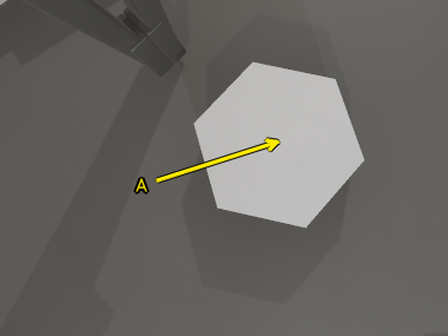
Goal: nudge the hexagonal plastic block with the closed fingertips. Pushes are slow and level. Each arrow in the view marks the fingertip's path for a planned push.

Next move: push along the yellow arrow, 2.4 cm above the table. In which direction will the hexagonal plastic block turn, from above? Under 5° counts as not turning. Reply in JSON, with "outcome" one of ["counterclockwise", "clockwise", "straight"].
{"outcome": "straight"}
